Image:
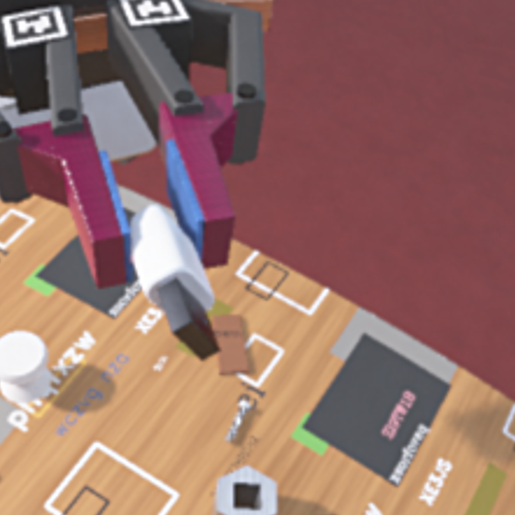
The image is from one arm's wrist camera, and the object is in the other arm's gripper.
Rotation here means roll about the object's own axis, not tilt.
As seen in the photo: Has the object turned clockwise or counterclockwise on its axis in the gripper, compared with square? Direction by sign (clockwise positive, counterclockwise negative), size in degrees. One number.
-29.8
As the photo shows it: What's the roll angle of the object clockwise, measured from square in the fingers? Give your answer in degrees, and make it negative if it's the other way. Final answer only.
-29.8
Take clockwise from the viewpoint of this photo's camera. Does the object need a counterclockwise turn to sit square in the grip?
no
